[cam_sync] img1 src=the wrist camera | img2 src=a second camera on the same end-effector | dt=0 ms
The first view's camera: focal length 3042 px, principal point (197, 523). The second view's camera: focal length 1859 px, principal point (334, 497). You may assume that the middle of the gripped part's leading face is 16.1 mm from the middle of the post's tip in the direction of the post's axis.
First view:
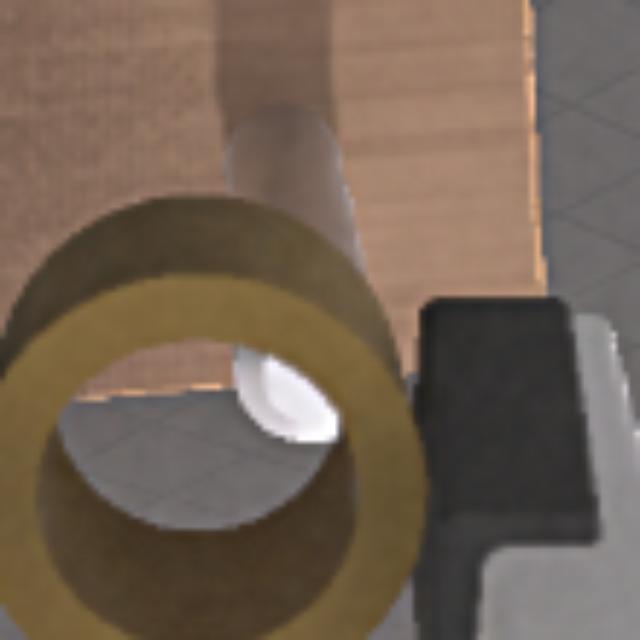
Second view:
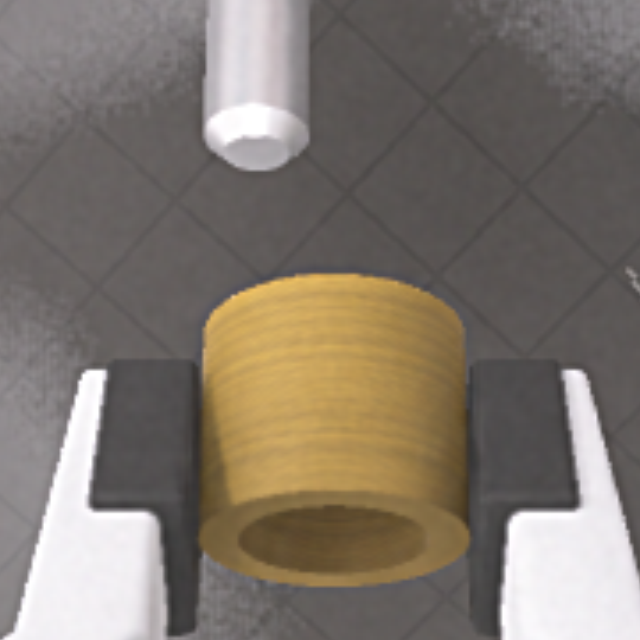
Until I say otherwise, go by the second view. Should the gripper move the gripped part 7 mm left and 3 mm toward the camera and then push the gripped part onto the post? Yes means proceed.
Yes. It's already straight, so go ahead.
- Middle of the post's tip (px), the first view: (311, 376)
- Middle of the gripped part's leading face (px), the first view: (197, 393)
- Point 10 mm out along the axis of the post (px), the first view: (317, 422)
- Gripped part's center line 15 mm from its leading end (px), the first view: (197, 474)
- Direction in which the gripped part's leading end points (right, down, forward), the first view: [0.00, -0.31, 0.95]
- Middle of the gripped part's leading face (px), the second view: (334, 335)
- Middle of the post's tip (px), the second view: (256, 152)
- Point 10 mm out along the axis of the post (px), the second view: (254, 253)
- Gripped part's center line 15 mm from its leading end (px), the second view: (334, 497)
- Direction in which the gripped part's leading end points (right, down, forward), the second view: [0.00, -0.93, 0.38]
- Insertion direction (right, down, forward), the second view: [0.00, -0.93, 0.38]
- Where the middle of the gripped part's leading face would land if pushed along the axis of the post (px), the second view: (334, 174)
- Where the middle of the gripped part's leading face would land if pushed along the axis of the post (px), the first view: (197, 320)
